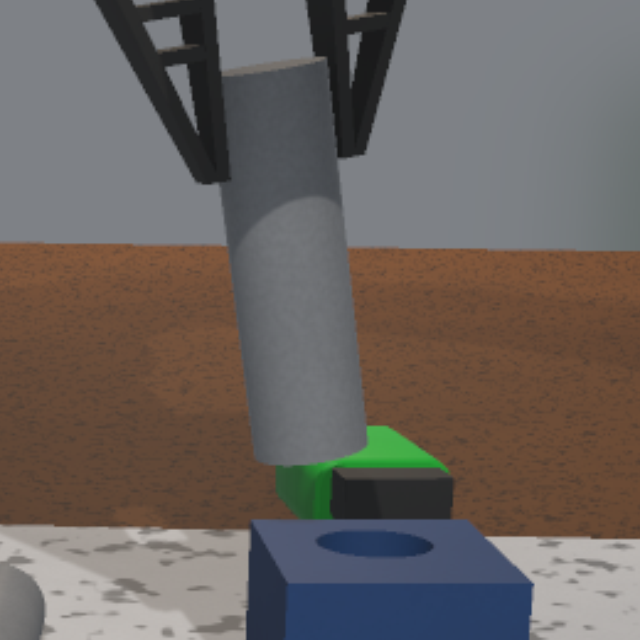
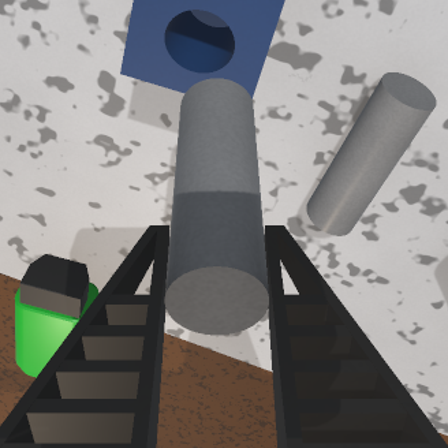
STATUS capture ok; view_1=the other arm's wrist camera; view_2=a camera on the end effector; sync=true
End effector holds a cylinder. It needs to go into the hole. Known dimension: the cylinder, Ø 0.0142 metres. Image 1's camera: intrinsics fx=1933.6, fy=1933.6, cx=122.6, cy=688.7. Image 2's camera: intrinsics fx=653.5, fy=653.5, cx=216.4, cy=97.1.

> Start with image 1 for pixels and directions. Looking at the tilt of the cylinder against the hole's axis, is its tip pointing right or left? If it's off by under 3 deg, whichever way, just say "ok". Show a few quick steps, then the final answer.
Tip at x=311, y=449
30 mm back along its center line: x=282, y=205
If it were straight, that would be at x=323, y=201
The difference has a component of 40.5 px left
At about 8.4 px/mm, that's 40.5 / 8.4 = 4.8 mm
Its tail end leans asin(4.8 / 30) = 9° that way, so its tip points right
Final answer: right
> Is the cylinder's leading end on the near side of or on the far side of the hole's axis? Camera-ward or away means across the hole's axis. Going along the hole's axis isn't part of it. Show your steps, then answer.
Image 1: tip at x=311, y=449, hole at x=374, y=543
Image 2: tip at x=216, y=109, hole at x=199, y=42
Let g be the gap along the axis, d the offset away from image 1's camera, and s the offset to the right in image 1
s ≈ -8.5 mm
In image 1 it looks 11.3 mm out along the axis: 0.97 g + 0.23 d = 11.3
In image 2 it looks 10.6 mm out along the axis: 0.52 g + 0.85 d - 0.06 s = 10.6
Solving: g = 10.3 mm, d = 5.5 mm
Final answer: far side
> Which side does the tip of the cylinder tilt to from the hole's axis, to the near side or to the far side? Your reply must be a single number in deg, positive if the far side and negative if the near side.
4
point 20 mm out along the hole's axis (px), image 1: x=384, y=380
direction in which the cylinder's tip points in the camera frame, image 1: [0.15, 0.92, 0.36]
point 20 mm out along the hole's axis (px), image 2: x=176, y=96
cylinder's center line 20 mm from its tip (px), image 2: x=216, y=176
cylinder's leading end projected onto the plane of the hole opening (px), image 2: x=225, y=81
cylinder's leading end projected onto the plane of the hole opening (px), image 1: x=307, y=529
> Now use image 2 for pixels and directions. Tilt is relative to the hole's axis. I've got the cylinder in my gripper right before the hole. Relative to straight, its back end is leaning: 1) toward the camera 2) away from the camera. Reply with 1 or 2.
1
